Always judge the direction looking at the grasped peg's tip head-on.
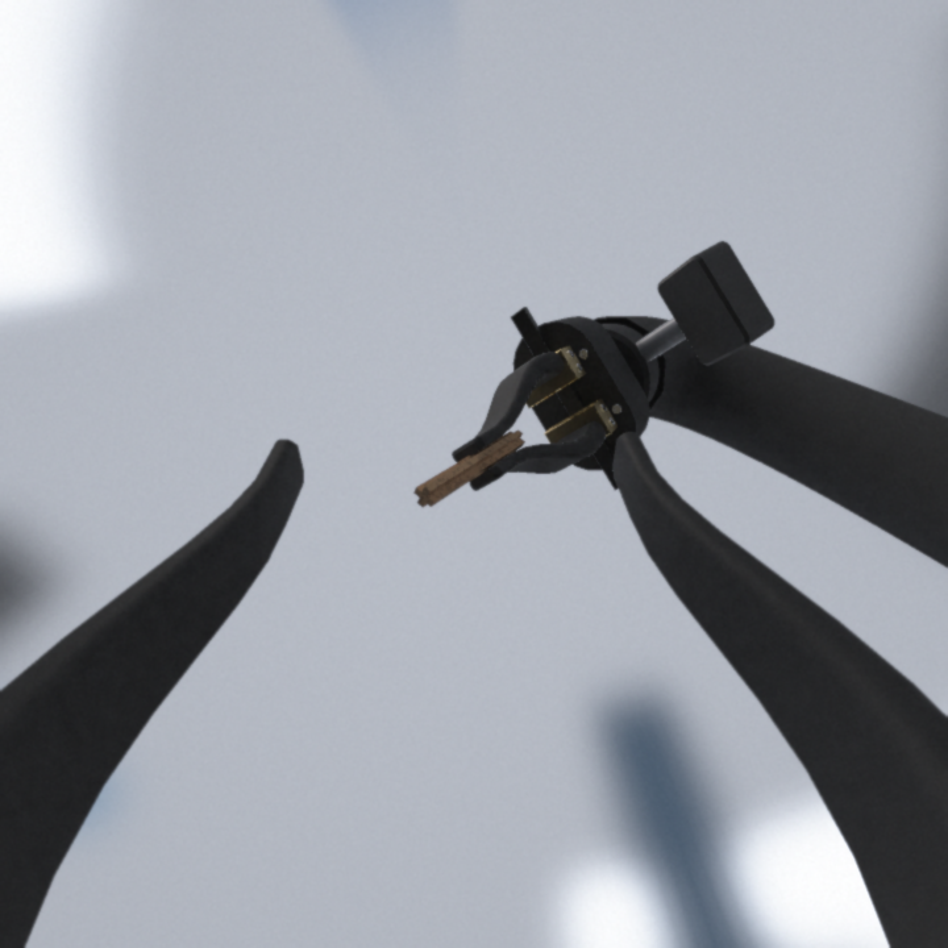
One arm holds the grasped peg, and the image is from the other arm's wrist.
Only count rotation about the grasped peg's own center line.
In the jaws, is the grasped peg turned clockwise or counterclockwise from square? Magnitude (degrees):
Counterclockwise, 27°
